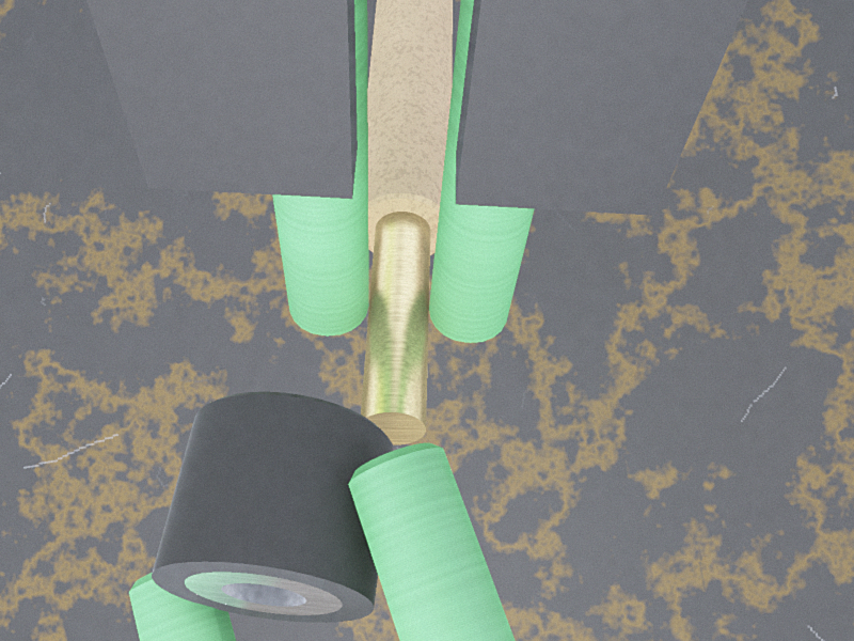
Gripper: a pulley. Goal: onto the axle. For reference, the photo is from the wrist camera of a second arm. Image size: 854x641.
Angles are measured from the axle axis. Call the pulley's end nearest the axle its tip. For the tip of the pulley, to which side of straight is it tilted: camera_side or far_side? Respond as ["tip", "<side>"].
["tip", "camera_side"]

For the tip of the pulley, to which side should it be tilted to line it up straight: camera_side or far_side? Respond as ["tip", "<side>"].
["tip", "far_side"]

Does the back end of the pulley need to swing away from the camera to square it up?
No

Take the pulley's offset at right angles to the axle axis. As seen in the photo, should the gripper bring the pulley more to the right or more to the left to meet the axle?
It should bring it more to the right.

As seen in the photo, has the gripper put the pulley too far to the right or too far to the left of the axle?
It has put it too far to the left.

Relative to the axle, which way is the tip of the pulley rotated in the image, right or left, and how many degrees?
Right, 4 degrees

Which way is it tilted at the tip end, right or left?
right

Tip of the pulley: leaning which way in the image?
Right
